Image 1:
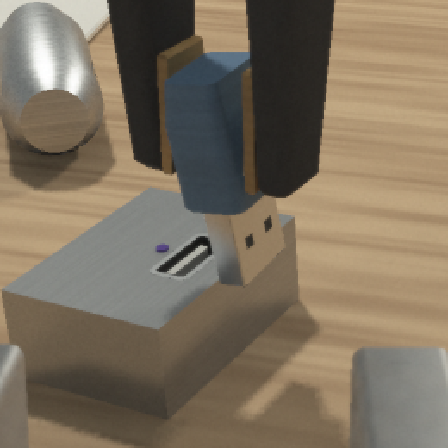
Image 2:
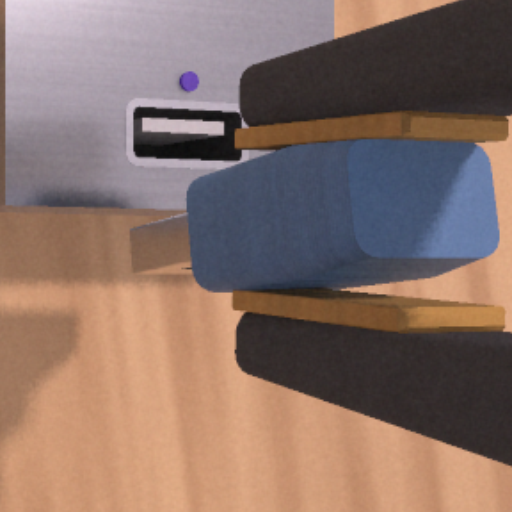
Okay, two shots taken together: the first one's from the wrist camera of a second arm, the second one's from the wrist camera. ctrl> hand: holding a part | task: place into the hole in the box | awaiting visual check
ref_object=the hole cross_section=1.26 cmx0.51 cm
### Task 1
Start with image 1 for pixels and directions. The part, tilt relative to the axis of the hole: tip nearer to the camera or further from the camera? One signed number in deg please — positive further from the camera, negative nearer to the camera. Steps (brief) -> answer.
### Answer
If it were straight, the part would be seen about 62° from end-on
It's seen about 63° from end-on
Its back end leans 63 - 62 = 1° further from the camera, so its tip points nearer to the camera
So: -1
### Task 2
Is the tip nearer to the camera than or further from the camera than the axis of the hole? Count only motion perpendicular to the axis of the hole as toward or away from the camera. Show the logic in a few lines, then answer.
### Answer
Image 1: tip at (253, 266), hole at (191, 256)
Image 2: tip at (184, 251), hole at (188, 134)
Let g be the gap along the axis, d the offset away from image 1's camera, and s the offset to the right in image 1
s ≈ 8.9 mm
In image 1 it looks -2.3 mm out along the axis: 0.89 g + 0.46 d - 0.01 s = -2.3
In image 2 it looks -2.1 mm out along the axis: 0.58 g + 0.75 d + 0.32 s = -2.1
Solving: g = 1.5 mm, d = -7.8 mm
So: nearer
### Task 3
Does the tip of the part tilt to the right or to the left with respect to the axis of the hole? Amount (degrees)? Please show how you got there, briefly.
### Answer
Tip at (253, 266)
30 mm back along its center line: (210, 74)
If it were straight, that would be at (239, 72)
The difference has a component of 28.9 px to the left
At about 7.34 px/mm, that's 28.9 / 7.34 = 3.9 mm
Its back end leans asin(3.9 / 30) = 7° that way, so its tip points to the right
So: 7° right
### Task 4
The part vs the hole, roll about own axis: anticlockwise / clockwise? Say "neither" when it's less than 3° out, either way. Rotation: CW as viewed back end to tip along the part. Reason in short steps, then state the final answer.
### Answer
Across its tip, its midline runs from (240, 264) to (266, 267)
Matched to the hole, that would run from (240, 264) to (266, 267)
So it's rolled about 0°
So: neither
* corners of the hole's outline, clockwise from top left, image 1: (154, 271), (200, 235), (228, 241), (183, 277)
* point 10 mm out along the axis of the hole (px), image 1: (186, 196)
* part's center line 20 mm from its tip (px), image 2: (320, 221)
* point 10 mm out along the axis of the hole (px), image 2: (253, 122)
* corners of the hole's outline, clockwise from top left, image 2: (133, 106), (241, 112), (241, 161), (133, 157)
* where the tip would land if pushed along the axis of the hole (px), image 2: (174, 251)
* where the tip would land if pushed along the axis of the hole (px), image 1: (254, 276)
